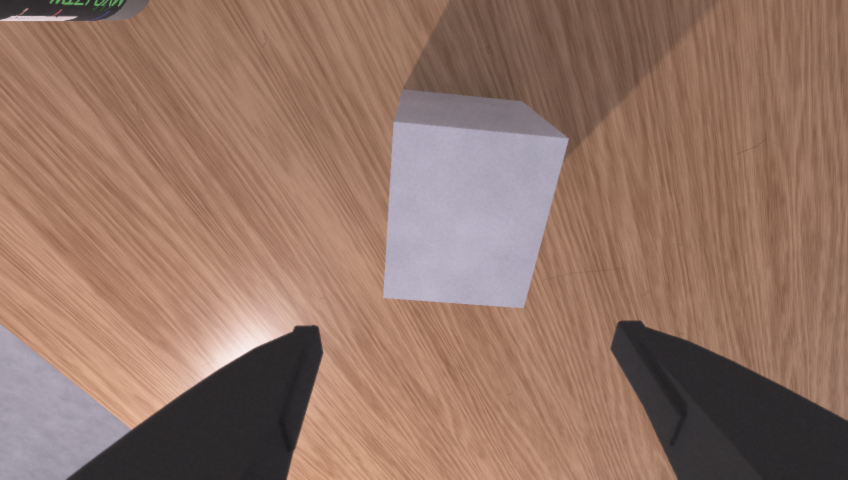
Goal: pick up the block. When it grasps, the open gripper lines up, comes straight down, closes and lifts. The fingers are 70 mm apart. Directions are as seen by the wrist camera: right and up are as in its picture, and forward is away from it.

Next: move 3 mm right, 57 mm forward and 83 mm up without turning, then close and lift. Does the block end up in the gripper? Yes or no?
No

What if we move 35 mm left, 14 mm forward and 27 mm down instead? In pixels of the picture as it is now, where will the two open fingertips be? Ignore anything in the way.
(205, 427) and (460, 423)

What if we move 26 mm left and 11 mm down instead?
(212, 386) and (503, 381)

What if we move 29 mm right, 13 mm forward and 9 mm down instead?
(441, 361) and (699, 357)

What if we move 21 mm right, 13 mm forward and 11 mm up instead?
(411, 285) and (667, 281)
